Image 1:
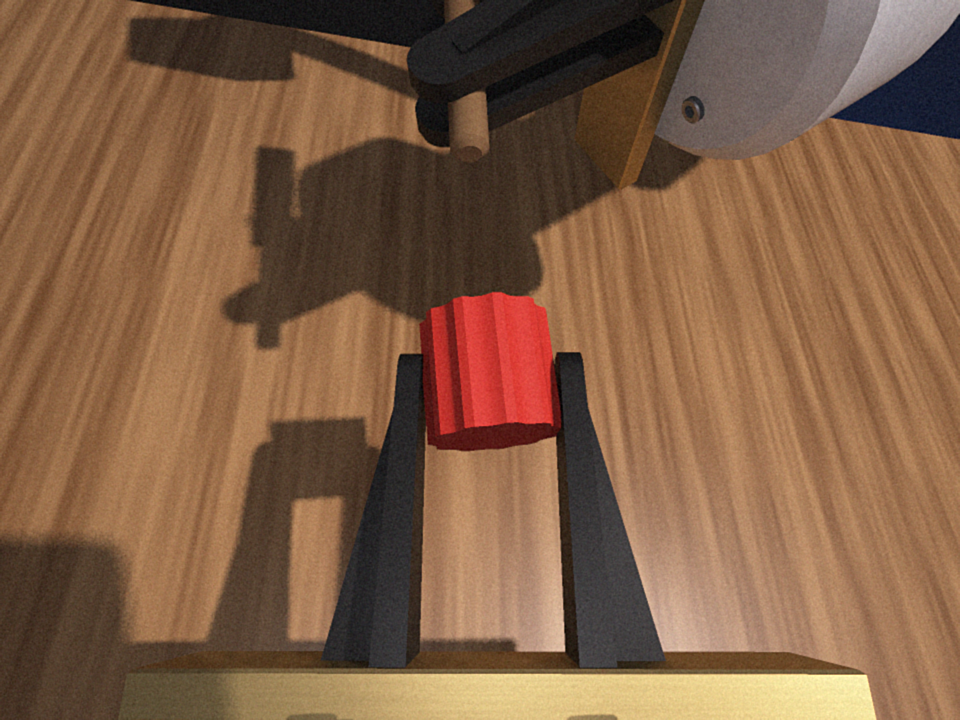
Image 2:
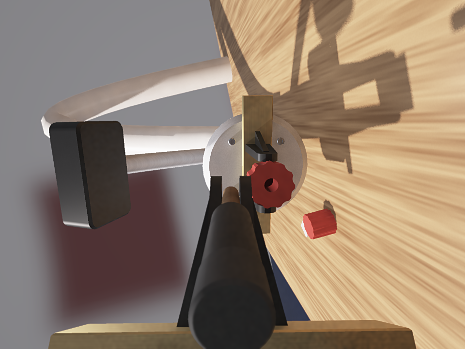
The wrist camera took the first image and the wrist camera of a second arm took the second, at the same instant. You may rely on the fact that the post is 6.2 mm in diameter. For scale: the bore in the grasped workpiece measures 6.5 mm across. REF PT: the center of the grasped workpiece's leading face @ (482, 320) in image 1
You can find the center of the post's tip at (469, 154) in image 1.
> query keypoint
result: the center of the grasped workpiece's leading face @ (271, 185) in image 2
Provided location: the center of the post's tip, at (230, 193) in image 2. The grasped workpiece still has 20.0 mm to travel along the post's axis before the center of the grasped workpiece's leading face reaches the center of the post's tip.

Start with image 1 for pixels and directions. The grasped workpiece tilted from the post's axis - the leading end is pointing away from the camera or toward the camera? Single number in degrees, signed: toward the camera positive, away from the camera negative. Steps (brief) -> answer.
Leading end at (482, 320)
20 mm back along its center line: (495, 433)
If it were straight, that would be at (489, 433)
The difference has a component of 0.6 px away from the camera
At about 1.34 px/mm, that's 0.6 / 1.34 = 0.4 mm
Its back end leans asin(0.4 / 20) = 1° that way, so its leading end points toward the camera
Answer: 1
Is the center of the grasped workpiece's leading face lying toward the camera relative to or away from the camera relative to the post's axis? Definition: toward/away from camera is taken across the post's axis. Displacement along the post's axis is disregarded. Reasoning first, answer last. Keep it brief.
Image 1: leading end at (482, 320), post at (469, 154)
Image 2: leading end at (271, 185), post at (230, 193)
Let g be the gap along the axis, d the offset away from image 1's camera, and s the offset to the right in image 1
s ≈ 0.6 mm
In image 1 it looks 27.4 mm out along the axis: 0.77 g + 0.64 d = 27.4
In image 2 it looks 18.8 mm across the axis (right is positive): 1.0 d - 0.01 s = 18.8
Solving: g = 20.0 mm, d = 18.8 mm
Answer: Away
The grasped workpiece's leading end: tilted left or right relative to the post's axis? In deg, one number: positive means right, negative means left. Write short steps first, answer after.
Leading end at (482, 320)
20 mm back along its center line: (495, 433)
If it were straight, that would be at (489, 433)
The difference has a component of 6.0 px right
At about 6.13 px/mm, that's 6.0 / 6.13 = 1.0 mm
Its back end leans asin(1.0 / 20) = 3° that way, so its leading end points left
Answer: -3
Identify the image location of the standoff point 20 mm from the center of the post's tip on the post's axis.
(476, 267)
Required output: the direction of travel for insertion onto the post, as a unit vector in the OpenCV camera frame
[-0.05, -0.94, 0.34]
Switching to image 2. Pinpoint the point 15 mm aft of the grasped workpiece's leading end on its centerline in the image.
(267, 181)
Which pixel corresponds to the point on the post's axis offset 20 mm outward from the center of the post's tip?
(230, 184)
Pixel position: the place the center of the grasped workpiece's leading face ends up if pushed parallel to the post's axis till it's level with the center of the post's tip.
(278, 194)
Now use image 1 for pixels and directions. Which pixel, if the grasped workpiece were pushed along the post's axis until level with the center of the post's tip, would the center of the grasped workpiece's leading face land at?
(477, 222)
